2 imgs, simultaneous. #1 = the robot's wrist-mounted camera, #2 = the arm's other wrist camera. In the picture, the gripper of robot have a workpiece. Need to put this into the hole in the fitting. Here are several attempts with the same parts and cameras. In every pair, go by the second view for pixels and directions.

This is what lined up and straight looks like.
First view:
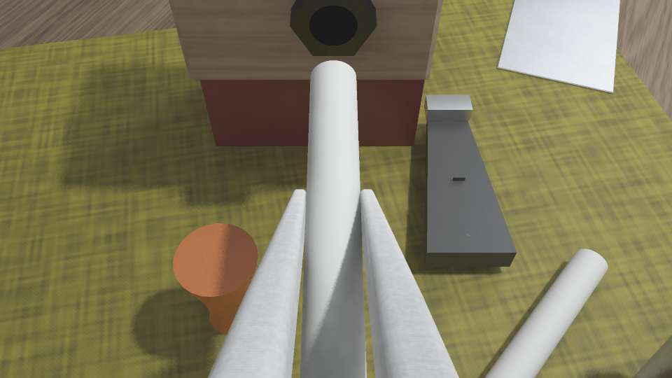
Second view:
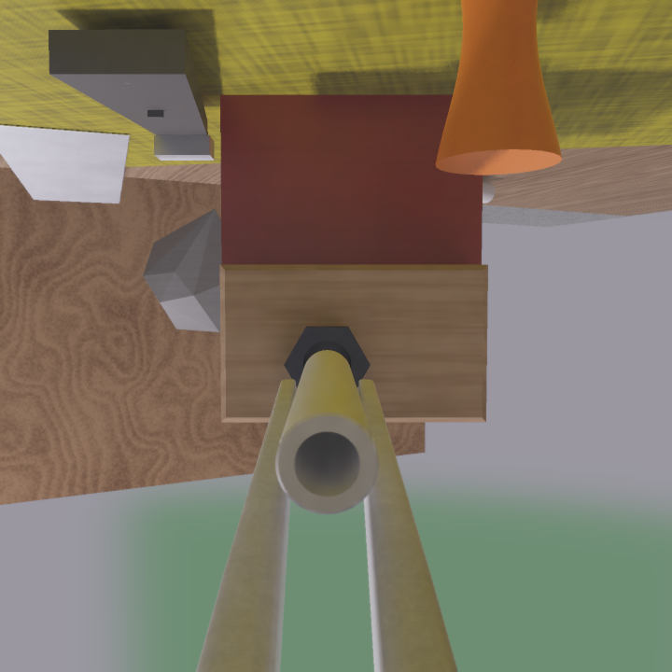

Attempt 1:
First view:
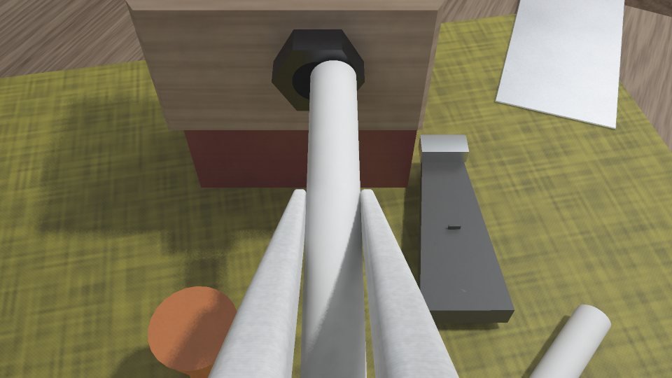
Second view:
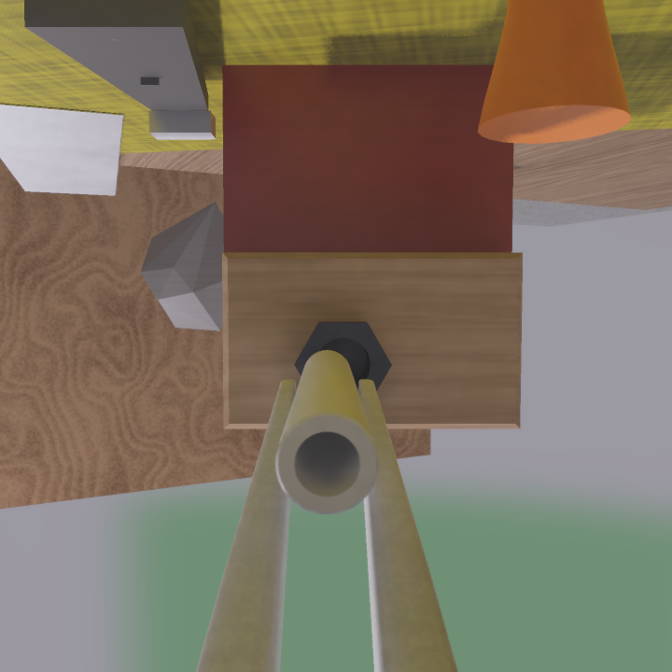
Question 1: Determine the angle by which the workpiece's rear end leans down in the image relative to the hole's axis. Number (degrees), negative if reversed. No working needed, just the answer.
0.0
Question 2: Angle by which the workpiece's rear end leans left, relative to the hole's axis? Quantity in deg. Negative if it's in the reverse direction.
0.0
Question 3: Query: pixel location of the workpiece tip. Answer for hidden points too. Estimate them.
(327, 373)
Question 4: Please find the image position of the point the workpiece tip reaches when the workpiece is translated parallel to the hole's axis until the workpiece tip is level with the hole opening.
(327, 373)

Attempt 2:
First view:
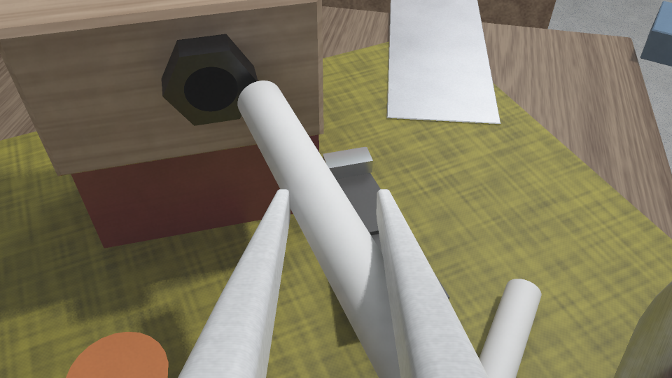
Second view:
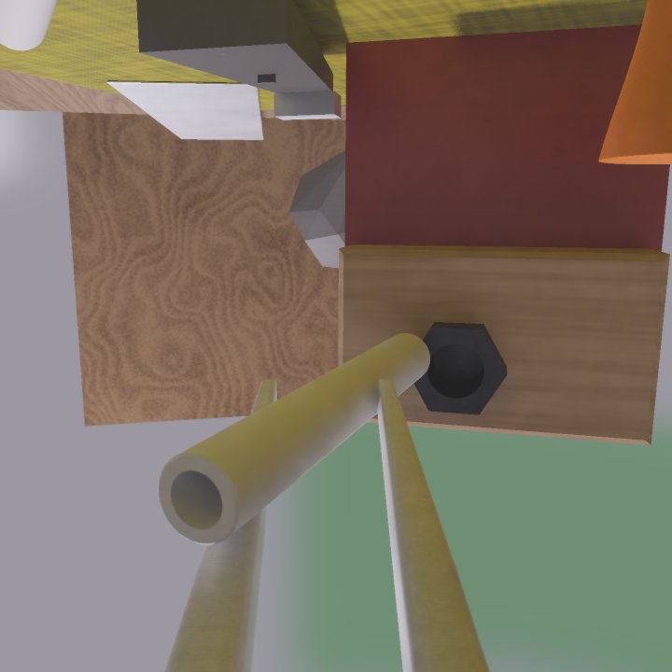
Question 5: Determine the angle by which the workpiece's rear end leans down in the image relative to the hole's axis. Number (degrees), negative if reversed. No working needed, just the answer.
-0.6
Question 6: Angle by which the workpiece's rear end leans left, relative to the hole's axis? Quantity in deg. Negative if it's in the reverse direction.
9.6
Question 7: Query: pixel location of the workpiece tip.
(406, 357)
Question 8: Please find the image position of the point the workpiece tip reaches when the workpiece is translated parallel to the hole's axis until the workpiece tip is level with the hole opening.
(407, 354)

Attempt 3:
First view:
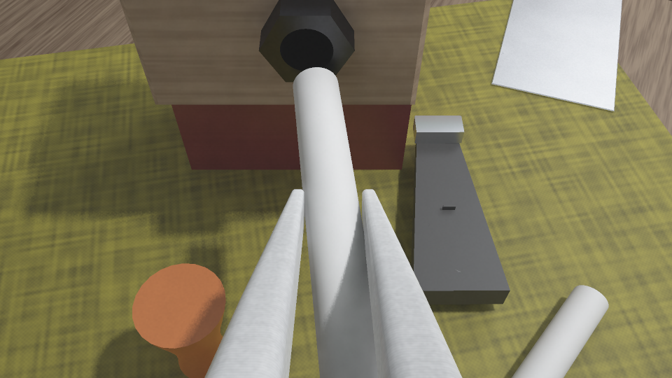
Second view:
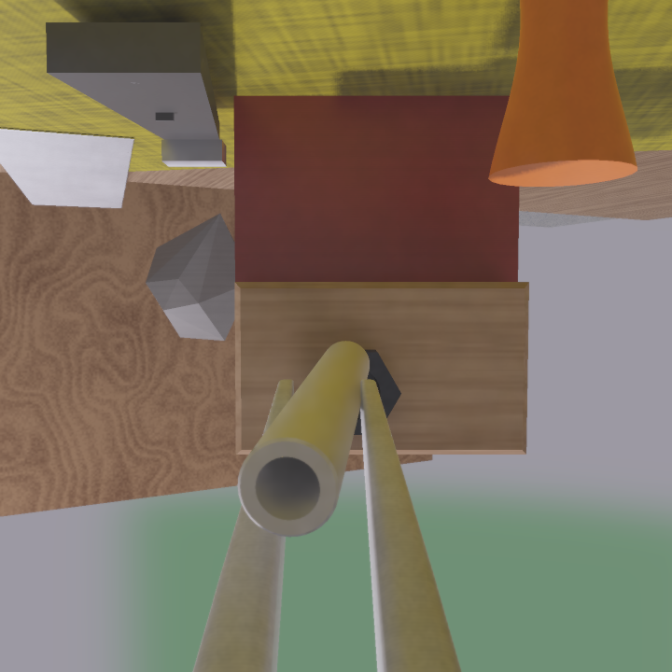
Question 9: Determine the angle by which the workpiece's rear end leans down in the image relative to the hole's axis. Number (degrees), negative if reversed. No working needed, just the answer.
3.5
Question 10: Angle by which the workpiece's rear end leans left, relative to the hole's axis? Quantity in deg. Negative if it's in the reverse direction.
6.0
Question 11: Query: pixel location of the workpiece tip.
(345, 364)
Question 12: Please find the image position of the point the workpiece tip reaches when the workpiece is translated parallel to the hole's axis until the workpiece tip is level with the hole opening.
(345, 362)

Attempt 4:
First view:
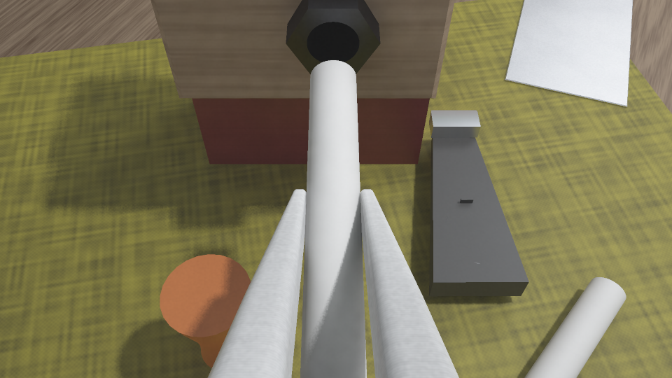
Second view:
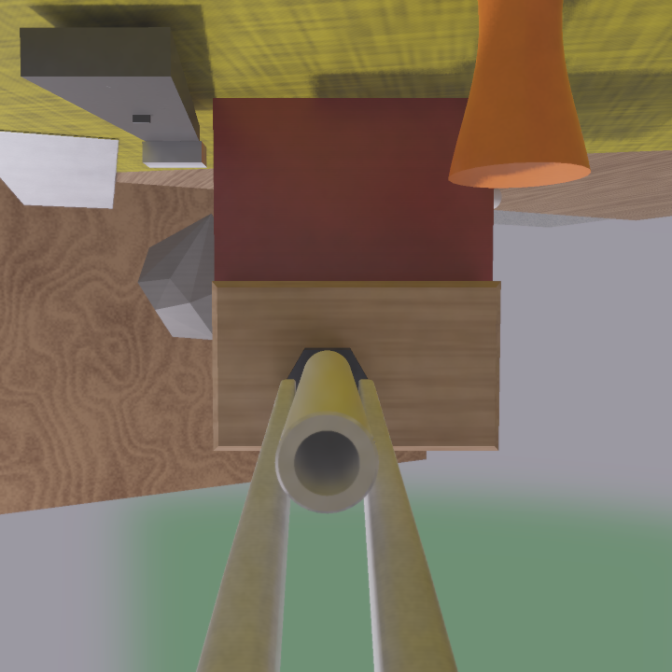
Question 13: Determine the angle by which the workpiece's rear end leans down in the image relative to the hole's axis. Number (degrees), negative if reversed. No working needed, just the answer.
-0.1
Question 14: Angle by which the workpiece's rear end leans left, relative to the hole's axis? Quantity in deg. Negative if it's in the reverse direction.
0.0
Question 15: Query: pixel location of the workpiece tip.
(327, 374)
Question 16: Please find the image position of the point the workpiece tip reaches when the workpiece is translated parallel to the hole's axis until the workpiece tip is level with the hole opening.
(327, 370)
